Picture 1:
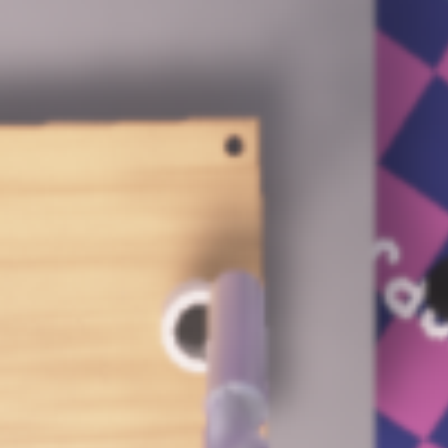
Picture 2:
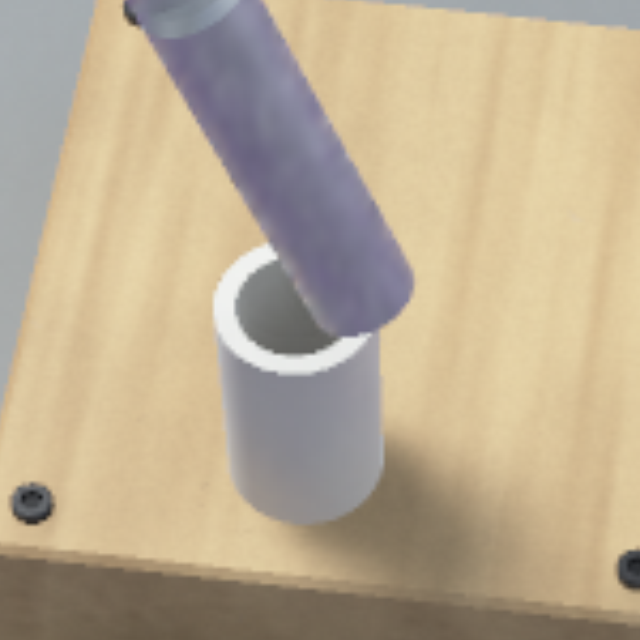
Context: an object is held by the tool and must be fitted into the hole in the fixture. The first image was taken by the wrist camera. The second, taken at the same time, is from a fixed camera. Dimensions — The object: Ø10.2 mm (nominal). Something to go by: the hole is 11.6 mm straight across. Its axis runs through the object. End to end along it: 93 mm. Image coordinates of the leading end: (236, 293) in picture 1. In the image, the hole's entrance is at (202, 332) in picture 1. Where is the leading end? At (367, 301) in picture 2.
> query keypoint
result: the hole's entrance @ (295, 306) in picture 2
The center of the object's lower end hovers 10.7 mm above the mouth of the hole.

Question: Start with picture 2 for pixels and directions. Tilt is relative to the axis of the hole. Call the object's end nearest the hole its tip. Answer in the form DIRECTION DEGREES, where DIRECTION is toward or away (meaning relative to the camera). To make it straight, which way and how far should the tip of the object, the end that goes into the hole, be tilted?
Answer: away 9.2
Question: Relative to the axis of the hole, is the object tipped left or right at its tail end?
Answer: left
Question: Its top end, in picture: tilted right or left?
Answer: left
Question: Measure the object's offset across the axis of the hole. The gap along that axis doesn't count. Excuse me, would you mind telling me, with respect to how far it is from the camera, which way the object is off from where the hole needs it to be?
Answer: Too near the camera
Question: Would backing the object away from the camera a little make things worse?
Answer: No
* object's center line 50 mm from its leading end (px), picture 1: (236, 443)
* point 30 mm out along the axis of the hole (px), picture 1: (211, 352)
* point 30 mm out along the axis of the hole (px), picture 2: (283, 111)
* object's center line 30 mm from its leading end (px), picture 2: (240, 79)
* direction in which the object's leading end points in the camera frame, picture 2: [0.32, 0.60, 0.73]
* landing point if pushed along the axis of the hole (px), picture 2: (370, 366)
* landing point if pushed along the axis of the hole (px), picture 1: (232, 288)
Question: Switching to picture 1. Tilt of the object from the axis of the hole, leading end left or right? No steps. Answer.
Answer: right
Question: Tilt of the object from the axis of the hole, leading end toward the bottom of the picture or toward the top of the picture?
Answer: up
